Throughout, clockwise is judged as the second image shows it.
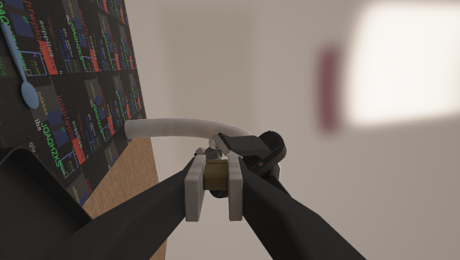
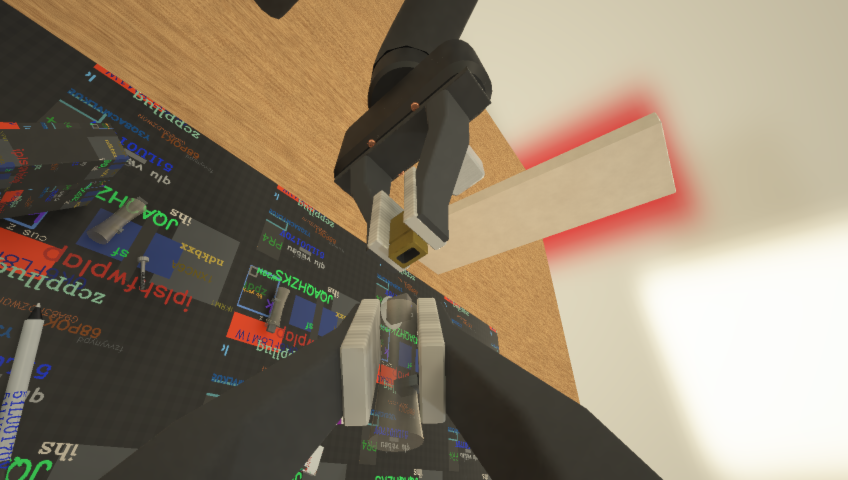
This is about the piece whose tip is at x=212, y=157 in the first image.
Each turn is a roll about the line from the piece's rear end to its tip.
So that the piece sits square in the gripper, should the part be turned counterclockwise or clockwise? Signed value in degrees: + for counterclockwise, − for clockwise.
-23.3
